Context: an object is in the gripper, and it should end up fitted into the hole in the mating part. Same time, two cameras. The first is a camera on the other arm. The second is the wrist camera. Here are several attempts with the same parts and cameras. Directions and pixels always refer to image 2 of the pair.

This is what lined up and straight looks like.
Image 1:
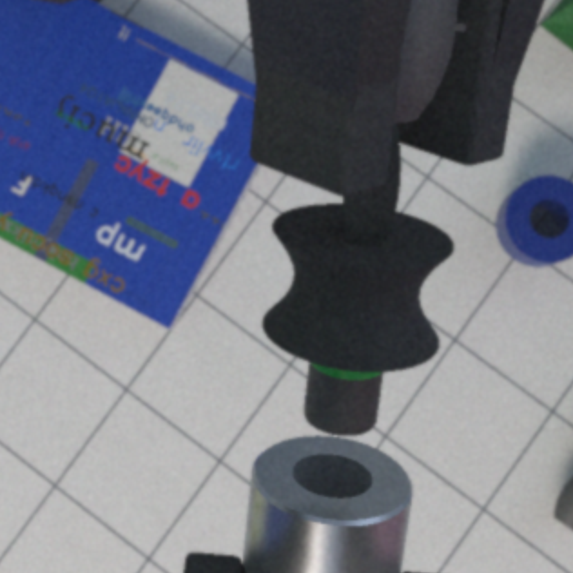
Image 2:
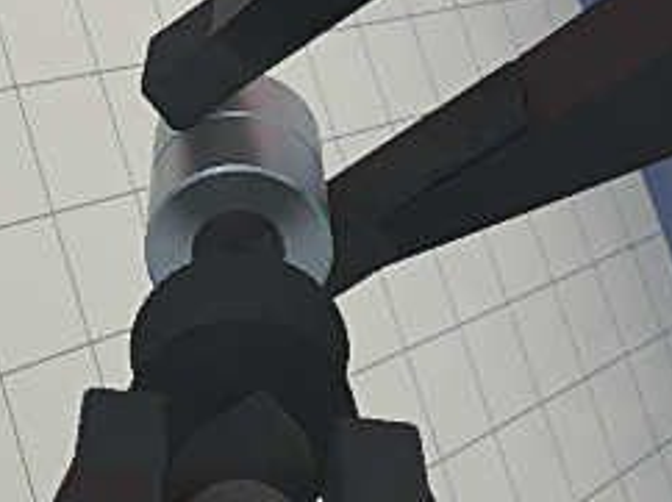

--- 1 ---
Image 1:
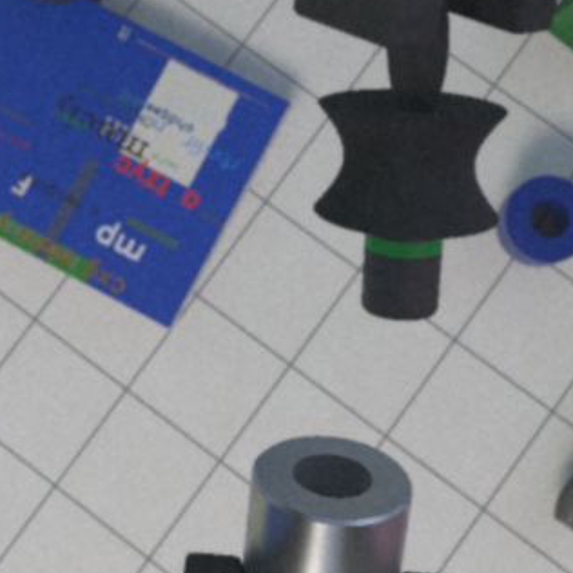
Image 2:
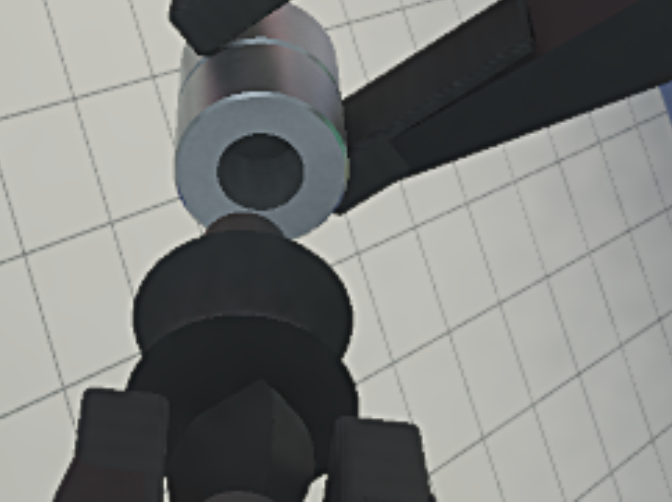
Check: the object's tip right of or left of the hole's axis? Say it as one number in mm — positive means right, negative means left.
-1.7
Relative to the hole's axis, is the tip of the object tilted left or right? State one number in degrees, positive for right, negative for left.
1
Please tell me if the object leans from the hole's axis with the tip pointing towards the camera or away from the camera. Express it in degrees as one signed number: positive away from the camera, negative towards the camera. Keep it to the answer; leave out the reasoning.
-5
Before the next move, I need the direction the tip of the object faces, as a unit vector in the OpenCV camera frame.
[0.03, -0.41, 0.91]
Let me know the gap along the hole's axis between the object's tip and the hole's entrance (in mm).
20.8 mm

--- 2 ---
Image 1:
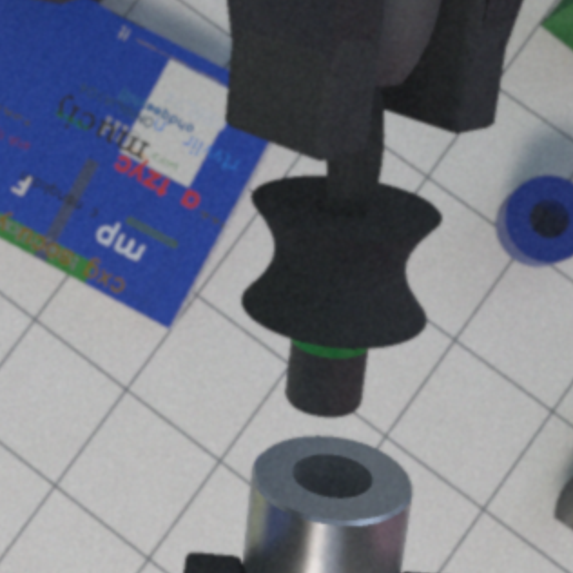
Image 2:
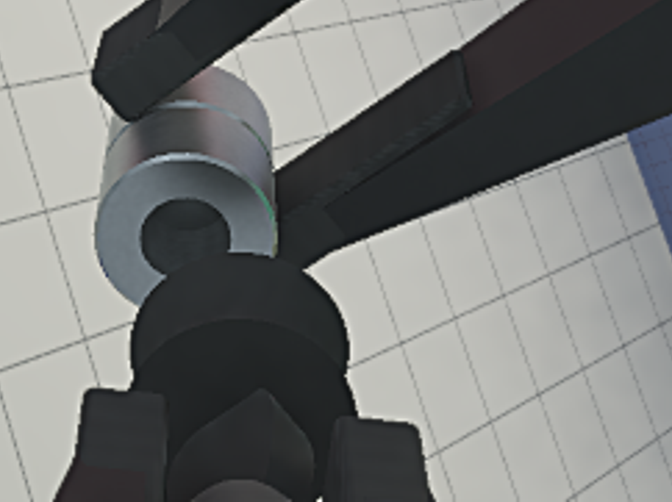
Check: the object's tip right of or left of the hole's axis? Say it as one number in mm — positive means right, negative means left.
5.0
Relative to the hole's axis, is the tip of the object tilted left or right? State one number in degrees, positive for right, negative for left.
0
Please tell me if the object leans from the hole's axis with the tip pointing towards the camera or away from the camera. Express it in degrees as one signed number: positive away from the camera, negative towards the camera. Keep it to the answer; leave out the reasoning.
0
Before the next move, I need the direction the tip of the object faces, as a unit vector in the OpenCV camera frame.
[0.02, -0.27, 0.96]
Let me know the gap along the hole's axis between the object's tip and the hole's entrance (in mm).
11.4 mm

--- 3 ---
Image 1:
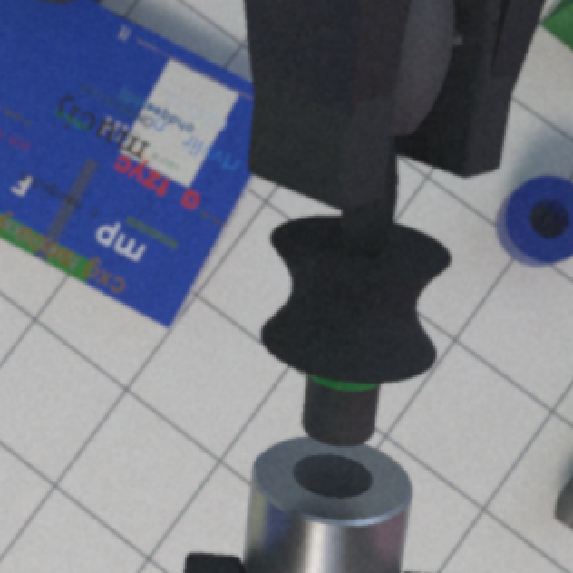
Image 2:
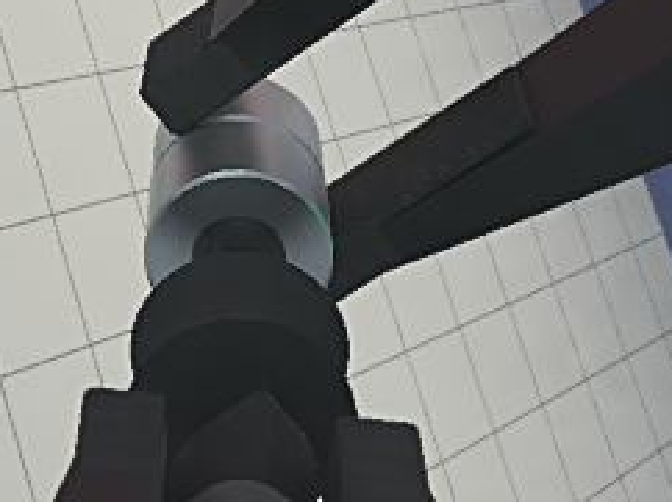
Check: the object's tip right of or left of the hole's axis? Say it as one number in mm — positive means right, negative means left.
0.0
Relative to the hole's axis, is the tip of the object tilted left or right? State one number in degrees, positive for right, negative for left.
0
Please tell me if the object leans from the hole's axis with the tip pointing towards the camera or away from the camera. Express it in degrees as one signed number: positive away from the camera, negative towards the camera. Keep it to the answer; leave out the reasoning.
0
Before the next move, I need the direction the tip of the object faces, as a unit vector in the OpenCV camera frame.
[0.02, -0.27, 0.96]
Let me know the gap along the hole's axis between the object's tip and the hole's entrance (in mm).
5.6 mm

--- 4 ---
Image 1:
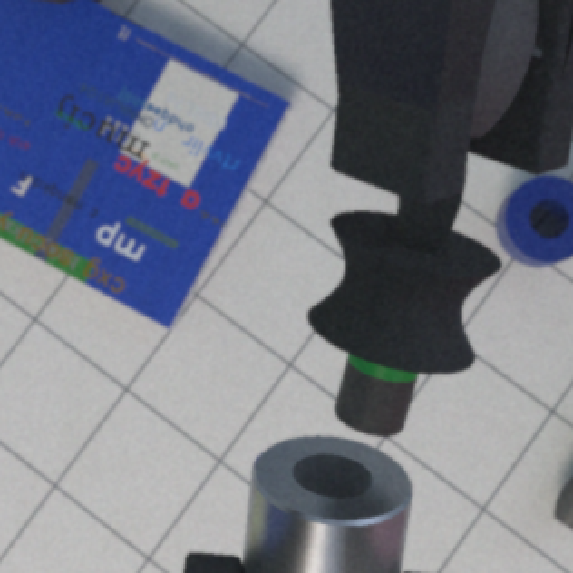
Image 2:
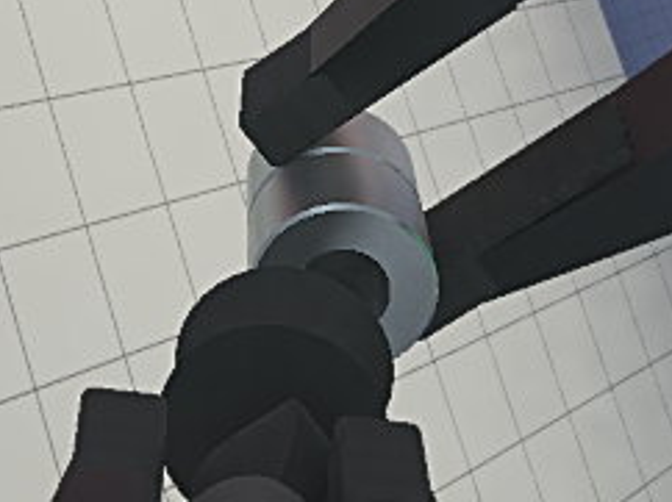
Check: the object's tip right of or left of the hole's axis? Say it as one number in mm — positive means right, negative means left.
-4.7
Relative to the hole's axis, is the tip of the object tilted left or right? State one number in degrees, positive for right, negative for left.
6
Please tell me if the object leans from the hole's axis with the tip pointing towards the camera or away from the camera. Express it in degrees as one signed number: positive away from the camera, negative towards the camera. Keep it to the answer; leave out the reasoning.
5
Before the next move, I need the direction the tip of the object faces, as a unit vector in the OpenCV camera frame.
[0.13, -0.20, 0.97]
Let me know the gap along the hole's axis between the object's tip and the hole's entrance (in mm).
5.3 mm
